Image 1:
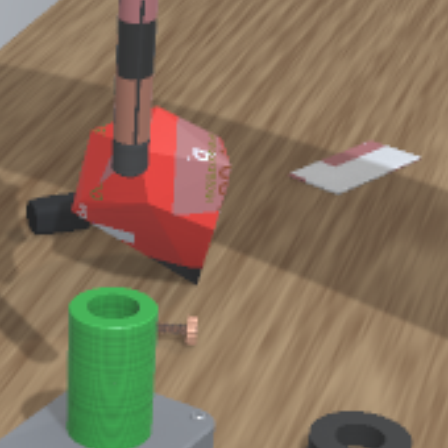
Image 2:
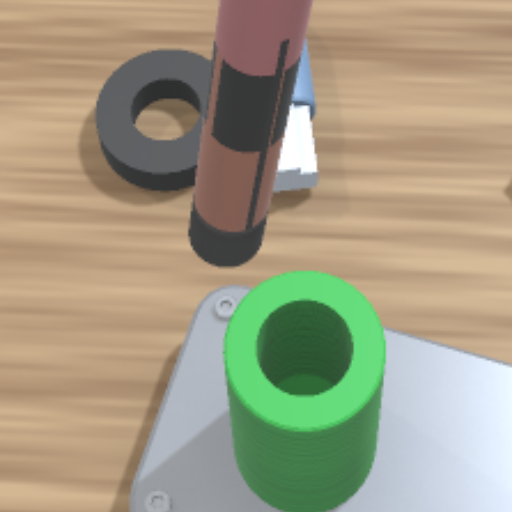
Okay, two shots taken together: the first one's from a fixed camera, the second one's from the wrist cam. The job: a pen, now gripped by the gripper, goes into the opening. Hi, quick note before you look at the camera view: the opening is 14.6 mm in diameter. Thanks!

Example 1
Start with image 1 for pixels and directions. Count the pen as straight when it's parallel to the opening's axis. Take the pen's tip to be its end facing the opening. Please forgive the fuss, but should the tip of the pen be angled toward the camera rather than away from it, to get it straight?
Yes
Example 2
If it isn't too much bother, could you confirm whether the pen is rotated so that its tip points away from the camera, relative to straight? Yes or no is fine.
Yes
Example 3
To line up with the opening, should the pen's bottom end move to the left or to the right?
left
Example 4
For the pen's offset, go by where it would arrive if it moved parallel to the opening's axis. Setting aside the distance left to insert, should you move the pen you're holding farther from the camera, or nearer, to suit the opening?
Nearer
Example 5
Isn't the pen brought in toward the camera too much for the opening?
No
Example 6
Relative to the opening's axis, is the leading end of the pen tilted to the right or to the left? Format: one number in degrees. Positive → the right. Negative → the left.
-1
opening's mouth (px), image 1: (113, 306)
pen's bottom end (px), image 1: (129, 170)
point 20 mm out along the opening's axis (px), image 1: (115, 241)
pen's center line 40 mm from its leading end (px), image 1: (136, 33)
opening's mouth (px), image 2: (304, 347)
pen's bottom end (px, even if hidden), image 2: (225, 236)
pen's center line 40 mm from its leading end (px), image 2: (254, 64)
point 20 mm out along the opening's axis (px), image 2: (304, 291)
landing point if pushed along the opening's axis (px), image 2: (235, 344)
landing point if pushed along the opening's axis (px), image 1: (124, 290)
